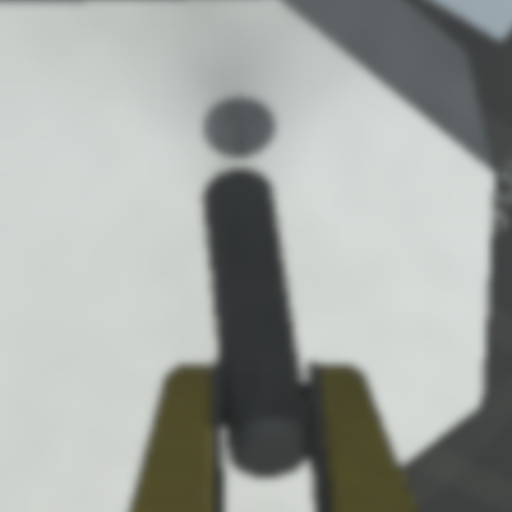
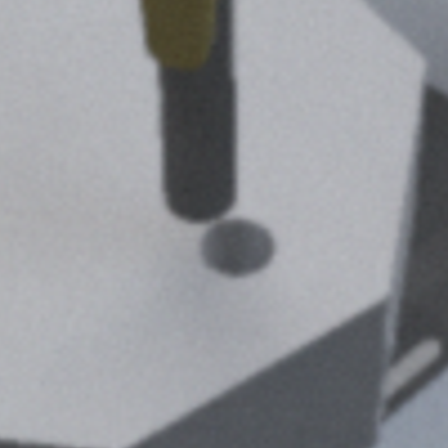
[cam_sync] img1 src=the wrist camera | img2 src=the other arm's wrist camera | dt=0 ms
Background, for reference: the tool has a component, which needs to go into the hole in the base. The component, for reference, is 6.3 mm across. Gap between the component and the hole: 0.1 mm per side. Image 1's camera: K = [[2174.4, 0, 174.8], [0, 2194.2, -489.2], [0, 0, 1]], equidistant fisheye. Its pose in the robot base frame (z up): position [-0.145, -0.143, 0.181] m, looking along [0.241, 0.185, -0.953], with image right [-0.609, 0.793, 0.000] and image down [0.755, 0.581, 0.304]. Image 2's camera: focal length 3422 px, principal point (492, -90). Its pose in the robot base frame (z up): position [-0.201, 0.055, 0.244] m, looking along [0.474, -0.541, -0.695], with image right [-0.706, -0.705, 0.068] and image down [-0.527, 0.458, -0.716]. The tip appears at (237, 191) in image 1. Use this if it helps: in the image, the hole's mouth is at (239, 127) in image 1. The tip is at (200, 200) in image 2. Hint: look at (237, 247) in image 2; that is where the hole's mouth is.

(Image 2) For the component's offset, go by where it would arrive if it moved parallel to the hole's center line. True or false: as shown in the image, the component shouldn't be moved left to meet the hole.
True

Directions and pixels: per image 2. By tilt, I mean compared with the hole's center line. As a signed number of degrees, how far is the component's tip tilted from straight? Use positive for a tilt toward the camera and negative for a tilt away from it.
-3°

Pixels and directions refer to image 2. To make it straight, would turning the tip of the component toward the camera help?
Yes
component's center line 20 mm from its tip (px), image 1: (256, 341)
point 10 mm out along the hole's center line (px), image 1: (242, 193)
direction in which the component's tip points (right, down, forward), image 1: [-0.05, -0.32, 0.95]
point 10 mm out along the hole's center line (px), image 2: (239, 168)
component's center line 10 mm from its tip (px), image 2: (198, 123)
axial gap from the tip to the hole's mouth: 5.1 mm
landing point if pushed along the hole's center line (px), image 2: (200, 239)
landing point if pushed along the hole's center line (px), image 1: (236, 158)

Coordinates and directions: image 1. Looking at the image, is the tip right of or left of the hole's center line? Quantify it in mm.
0.4 mm left

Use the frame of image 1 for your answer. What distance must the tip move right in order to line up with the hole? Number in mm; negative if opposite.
0.4
